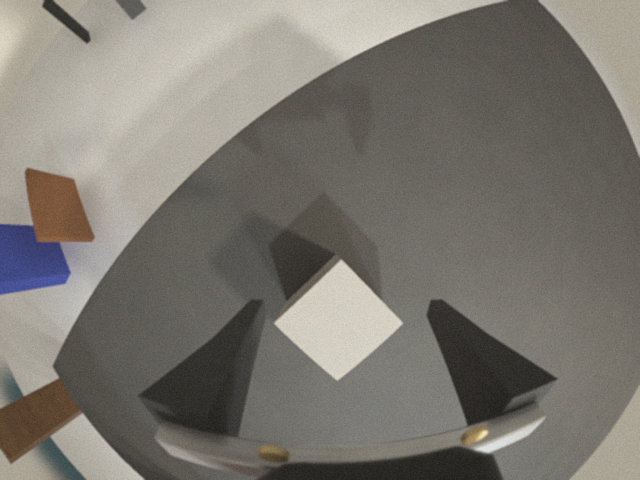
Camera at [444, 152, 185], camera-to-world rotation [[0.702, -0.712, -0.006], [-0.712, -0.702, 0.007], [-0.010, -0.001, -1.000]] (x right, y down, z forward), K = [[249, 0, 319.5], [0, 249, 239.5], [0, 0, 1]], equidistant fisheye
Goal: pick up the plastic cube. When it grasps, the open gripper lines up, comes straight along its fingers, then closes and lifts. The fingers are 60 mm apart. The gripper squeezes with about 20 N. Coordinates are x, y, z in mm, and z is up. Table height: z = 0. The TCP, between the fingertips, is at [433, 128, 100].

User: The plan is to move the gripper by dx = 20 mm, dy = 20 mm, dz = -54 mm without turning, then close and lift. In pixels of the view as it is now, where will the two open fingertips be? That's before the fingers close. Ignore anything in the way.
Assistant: [285, 232] and [390, 234]

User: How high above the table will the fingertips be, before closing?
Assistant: 46 mm

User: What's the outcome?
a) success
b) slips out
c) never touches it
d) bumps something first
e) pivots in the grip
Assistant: c
